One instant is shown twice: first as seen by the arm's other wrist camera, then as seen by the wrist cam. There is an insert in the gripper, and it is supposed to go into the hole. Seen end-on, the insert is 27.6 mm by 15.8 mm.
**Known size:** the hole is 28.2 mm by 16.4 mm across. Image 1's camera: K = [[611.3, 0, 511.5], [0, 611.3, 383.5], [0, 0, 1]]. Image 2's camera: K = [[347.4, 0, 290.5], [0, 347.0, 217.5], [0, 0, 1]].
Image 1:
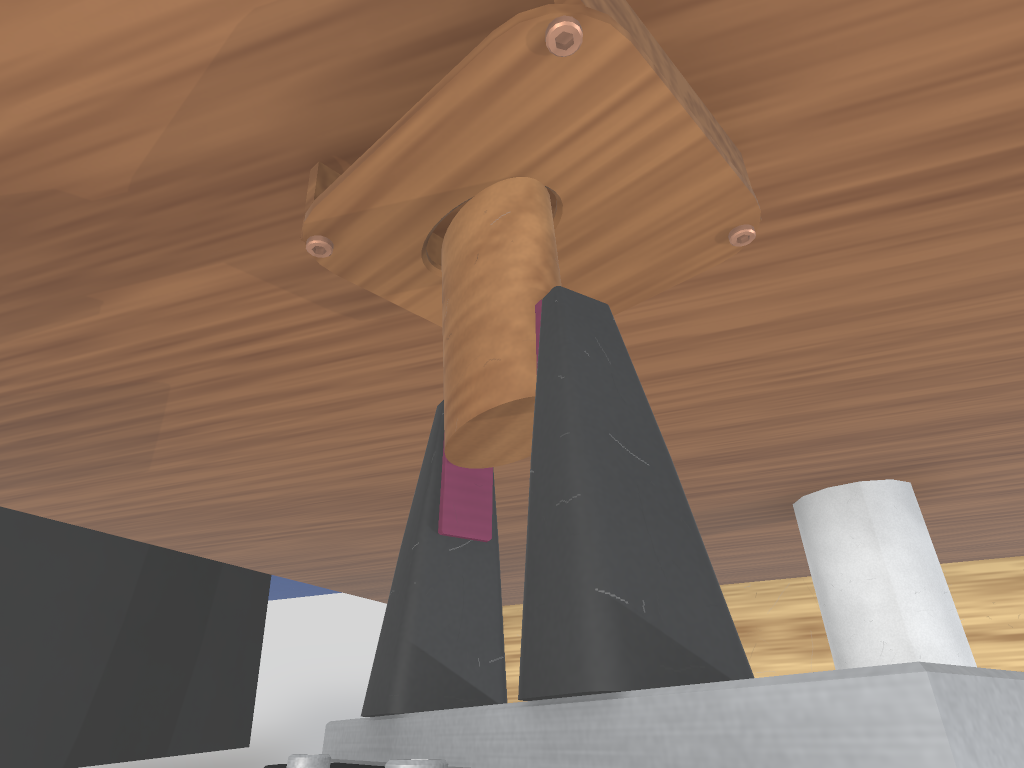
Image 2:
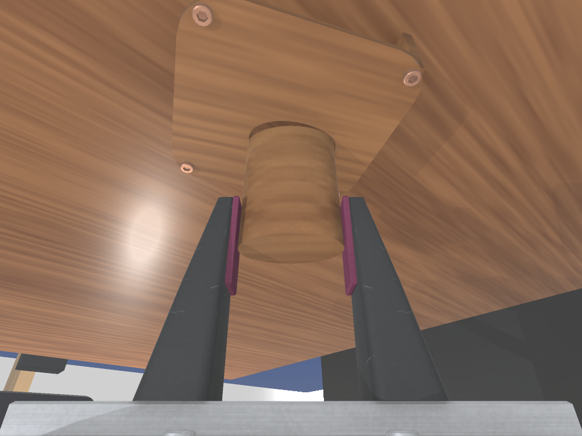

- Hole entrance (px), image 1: x=489, y=235
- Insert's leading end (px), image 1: x=493, y=233
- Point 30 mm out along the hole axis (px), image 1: x=495, y=386
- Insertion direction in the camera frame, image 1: [-0.05, -0.89, 0.46]
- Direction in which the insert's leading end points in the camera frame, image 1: [-0.07, -0.88, 0.47]
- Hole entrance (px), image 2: x=294, y=144
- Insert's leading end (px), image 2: x=290, y=145
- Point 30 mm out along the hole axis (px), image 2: x=297, y=221
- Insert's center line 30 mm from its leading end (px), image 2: x=290, y=221
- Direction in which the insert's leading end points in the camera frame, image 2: [0.00, -0.82, 0.57]
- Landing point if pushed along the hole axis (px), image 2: x=290, y=144
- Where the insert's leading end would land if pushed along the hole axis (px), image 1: x=493, y=231
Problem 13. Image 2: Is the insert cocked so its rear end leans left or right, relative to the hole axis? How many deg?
Left, 1 degree
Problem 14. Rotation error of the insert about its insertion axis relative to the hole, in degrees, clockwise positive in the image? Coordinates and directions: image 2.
-18
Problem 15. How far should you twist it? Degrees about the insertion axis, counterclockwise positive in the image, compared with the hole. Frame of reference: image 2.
-18
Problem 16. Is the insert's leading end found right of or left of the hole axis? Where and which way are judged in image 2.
Left
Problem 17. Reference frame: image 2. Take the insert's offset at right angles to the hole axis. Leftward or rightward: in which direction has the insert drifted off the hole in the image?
Leftward
